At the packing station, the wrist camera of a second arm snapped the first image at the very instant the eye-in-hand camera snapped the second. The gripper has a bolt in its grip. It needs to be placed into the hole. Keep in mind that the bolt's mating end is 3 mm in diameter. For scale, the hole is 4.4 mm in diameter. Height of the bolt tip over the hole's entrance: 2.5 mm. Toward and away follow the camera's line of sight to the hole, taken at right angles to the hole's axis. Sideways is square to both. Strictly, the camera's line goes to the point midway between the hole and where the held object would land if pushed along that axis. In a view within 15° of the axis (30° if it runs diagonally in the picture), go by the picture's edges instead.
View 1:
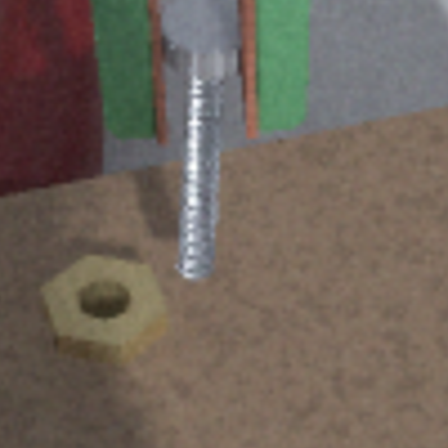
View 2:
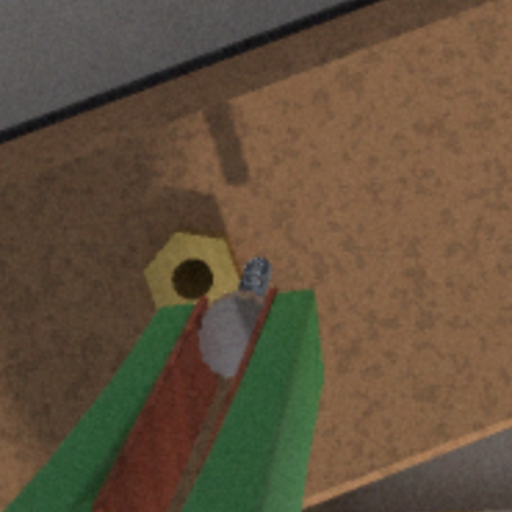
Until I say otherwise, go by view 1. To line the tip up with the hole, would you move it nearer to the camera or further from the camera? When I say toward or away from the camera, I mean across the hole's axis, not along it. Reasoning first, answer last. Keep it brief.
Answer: View 1: tip at (195, 268), hole at (104, 299)
View 2: tip at (258, 270), hole at (192, 279)
Let g be the gap along the axis, d the offset away from view 1's camera, and s the offset to the right in view 1
s ≈ 7.4 mm
In view 1 it looks 2.2 mm out along the axis: 0.68 g + 0.73 d - 0.02 s = 2.2
In view 2 it looks -3.7 mm out along the axis: 0.31 g - 0.8 d - 0.51 s = -3.7
Solving: g = 2.5 mm, d = 0.9 mm
Answer: nearer

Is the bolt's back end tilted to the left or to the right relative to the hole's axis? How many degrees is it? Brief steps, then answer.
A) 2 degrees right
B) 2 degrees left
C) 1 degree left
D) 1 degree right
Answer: Tip at (195, 268)
20 mm back along its center line: (205, 74)
If it were straight, that would be at (194, 82)
The difference has a component of 10.7 px to the right
At about 13.44 px/mm, that's 10.7 / 13.44 = 0.8 mm
Its back end leans asin(0.8 / 20) = 2° that way, so its tip points to the left
Answer: A

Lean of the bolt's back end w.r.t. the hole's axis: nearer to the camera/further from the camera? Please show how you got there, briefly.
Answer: If it were straight, the bolt would be seen about 44° from end-on
It's seen about 46° from end-on
Its back end leans 46 - 44 = 2° further from the camera, so its tip points nearer to the camera
Answer: further
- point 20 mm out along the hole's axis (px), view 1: (96, 116)
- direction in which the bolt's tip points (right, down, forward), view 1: [-0.08, 0.67, 0.74]
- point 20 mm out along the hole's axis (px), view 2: (159, 342)
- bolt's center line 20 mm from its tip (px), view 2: (242, 322)
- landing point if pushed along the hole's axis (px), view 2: (261, 263)
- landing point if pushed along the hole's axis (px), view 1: (195, 289)

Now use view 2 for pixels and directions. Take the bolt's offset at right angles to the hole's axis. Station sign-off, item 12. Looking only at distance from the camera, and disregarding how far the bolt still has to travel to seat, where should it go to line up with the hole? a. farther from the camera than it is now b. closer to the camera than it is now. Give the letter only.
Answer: a

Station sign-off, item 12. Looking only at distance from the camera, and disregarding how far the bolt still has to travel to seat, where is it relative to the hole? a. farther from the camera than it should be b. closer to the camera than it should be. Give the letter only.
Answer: b
